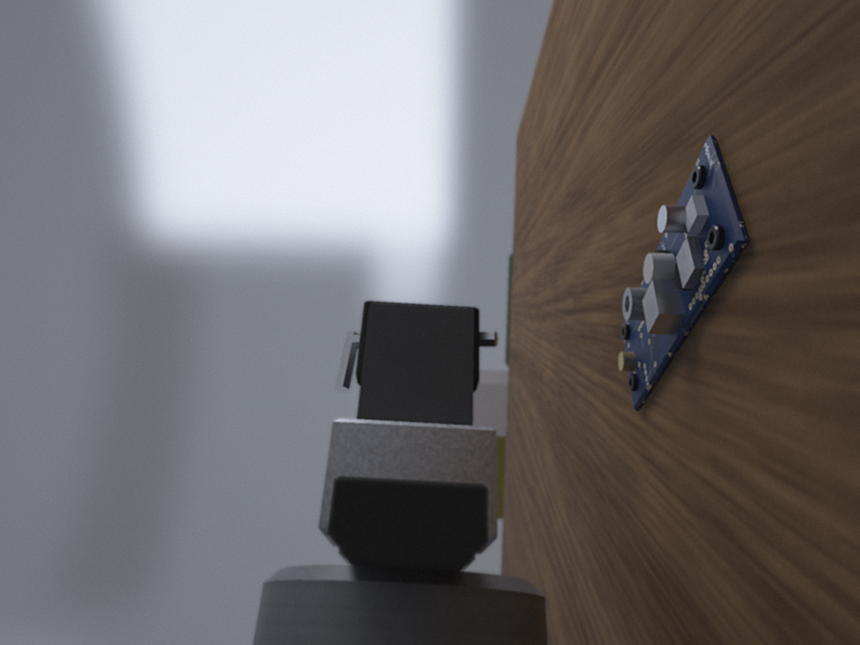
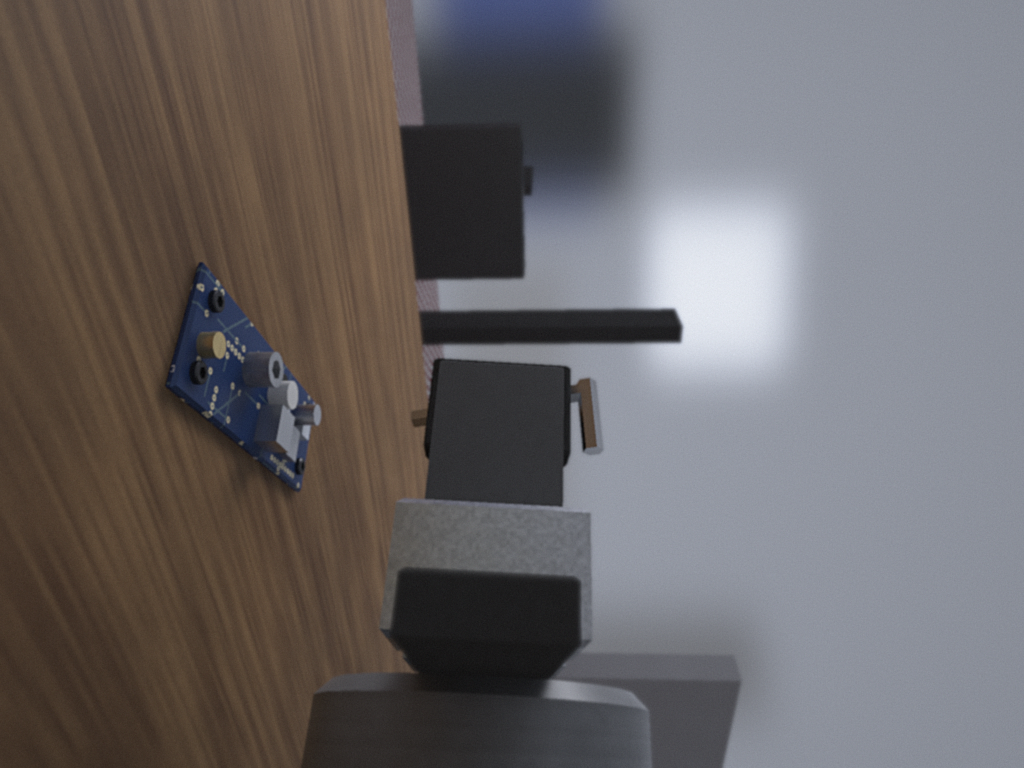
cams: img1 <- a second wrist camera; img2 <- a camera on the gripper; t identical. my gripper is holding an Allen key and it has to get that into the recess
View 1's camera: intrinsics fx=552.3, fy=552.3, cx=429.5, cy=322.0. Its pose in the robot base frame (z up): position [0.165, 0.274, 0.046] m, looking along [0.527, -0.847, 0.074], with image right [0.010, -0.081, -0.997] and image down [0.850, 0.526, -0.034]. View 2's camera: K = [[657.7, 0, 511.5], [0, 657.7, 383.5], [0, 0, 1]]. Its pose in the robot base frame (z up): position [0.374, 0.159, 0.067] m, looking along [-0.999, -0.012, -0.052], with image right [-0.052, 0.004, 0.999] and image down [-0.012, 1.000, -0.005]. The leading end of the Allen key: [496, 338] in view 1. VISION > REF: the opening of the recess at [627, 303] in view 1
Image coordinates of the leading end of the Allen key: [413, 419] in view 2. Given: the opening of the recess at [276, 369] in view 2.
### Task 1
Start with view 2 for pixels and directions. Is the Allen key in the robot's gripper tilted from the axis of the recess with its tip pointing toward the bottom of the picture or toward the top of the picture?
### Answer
Down

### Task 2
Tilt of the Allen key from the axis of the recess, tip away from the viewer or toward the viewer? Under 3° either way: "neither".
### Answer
Away

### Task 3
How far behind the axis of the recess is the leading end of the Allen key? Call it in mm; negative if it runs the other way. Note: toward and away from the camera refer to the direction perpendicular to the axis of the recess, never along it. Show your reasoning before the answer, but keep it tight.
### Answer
View 2: tip at [413, 419], recess at [276, 369]
View 1: tip at [496, 338], recess at [627, 303]
Let g be the gap along the axis, d the offset away from view 2's camera, and s the offset downward in view 2
s ≈ 10.8 mm
In view 2 it looks 27.2 mm out along the axis: 0.92 g + 0.39 d - 0.01 s = 27.2
In view 1 it looks 9.1 mm across the axis (down is positive): -0.87 d + 0.49 s = 9.1
Solving: g = 31.5 mm, d = -4.4 mm
Answer: -4.4

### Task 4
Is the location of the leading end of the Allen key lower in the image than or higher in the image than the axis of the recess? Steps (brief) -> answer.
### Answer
Tip at [413, 419], recess at [276, 369]
Gap along the axis ≈ 31.4 mm
Pushed straight in, it lands at [268, 419]
Its miss has a component of 49.6 px toward the bottom of the picture
Scale that way ≈ 4.61 px/mm
Offset = 49.6 / 4.61 = 10.8 mm
Answer: Lower

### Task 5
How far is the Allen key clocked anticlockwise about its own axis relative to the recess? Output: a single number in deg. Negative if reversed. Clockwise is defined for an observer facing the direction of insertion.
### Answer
-4

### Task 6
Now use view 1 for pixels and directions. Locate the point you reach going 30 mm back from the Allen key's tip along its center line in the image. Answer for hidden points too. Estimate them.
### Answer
[377, 341]

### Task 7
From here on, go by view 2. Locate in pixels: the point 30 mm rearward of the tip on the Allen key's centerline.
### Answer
[552, 396]

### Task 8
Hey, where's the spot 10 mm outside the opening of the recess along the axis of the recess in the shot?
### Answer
[321, 369]

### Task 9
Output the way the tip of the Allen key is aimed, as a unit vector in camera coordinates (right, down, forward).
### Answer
[-0.96, 0.16, 0.22]

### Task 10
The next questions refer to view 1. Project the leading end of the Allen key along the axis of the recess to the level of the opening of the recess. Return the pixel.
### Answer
[634, 343]

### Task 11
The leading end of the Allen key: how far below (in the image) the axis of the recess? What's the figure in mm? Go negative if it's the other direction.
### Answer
+9.3

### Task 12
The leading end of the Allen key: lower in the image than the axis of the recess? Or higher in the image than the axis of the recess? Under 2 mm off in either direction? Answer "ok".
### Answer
Lower
